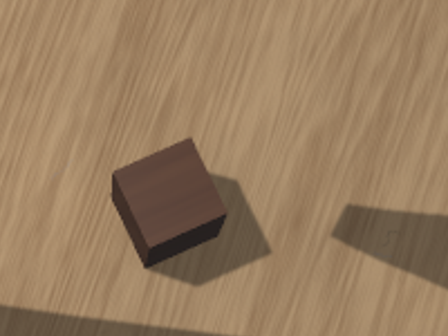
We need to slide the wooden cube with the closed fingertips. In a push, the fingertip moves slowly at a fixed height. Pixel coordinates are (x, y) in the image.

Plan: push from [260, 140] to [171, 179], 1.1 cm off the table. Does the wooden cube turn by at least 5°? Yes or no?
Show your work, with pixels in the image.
In the image, it goes mostly left.
The center of mass is at [167, 205].
The push's line passes above the center of mass.
Pushing left, above the center of mass, turns it counterclockwise.
Answer: Yes
